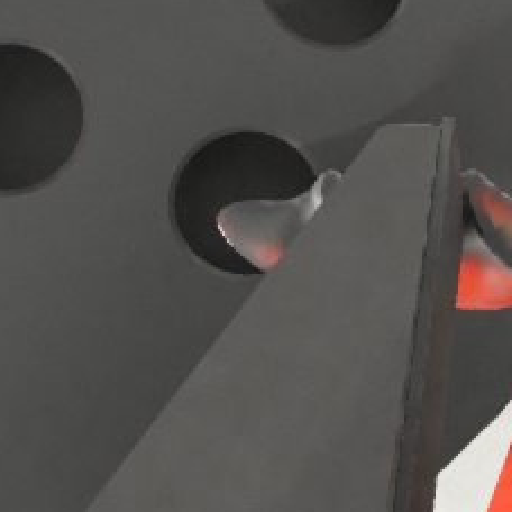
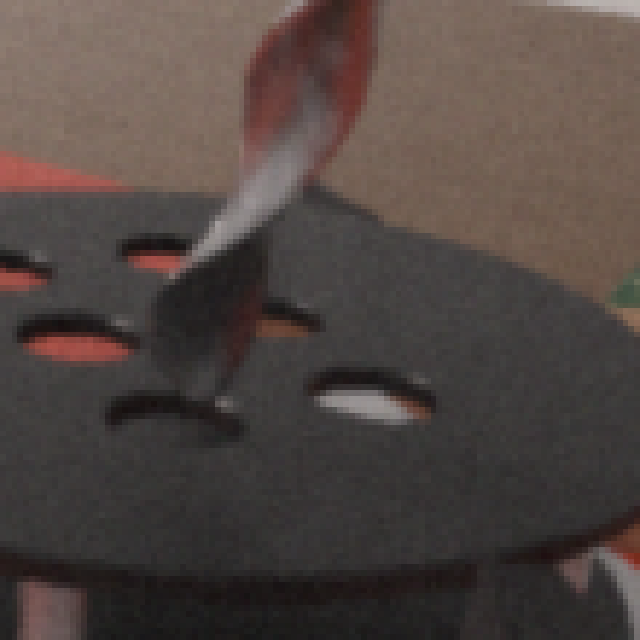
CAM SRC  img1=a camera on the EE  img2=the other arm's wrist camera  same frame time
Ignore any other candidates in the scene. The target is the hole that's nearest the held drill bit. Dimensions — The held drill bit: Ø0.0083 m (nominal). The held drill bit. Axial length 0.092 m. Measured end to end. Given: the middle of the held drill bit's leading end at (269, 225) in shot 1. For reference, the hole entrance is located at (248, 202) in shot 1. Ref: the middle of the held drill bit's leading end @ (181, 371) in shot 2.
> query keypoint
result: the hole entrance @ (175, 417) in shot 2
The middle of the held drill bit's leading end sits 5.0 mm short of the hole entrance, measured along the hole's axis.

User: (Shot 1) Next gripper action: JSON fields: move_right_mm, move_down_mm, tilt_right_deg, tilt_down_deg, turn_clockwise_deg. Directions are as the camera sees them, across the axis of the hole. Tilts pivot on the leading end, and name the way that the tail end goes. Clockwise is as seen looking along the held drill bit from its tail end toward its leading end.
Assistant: {"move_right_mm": -1.5, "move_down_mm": -1.7, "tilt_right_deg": -20, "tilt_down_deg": 0, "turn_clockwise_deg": 0}
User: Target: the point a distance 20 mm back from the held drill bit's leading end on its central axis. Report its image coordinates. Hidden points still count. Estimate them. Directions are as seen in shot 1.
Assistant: (384, 233)
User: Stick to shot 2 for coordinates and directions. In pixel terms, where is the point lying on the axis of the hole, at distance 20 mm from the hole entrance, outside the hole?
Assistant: (199, 173)
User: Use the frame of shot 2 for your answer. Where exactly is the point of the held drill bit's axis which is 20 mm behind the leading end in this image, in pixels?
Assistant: (276, 152)
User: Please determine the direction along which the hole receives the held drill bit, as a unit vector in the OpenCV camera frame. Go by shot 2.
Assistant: [-0.04, 0.89, 0.46]
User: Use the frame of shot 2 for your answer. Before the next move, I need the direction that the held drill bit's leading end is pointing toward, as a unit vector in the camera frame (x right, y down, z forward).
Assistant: [-0.26, 0.71, 0.66]
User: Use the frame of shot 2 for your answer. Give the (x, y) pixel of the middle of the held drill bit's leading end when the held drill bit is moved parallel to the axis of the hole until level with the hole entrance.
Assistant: (175, 429)
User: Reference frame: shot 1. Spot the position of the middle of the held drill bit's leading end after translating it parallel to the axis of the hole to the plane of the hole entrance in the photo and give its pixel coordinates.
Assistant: (268, 224)
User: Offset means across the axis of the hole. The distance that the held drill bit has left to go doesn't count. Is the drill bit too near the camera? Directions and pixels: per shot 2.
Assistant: Yes
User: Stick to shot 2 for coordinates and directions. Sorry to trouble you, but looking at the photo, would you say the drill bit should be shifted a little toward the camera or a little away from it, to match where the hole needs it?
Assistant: away
